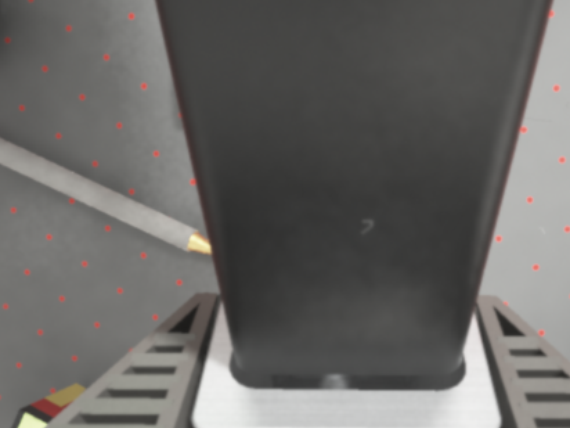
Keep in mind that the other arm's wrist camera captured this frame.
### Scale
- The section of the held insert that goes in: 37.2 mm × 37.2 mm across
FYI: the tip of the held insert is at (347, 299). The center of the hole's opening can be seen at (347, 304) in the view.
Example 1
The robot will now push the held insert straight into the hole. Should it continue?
Yes. It's lined up and straight, so push it straight in.
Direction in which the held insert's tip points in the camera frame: [0.00, 0.71, 0.71]
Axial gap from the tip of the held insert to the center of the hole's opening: 1 mm
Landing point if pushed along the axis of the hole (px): (347, 303)
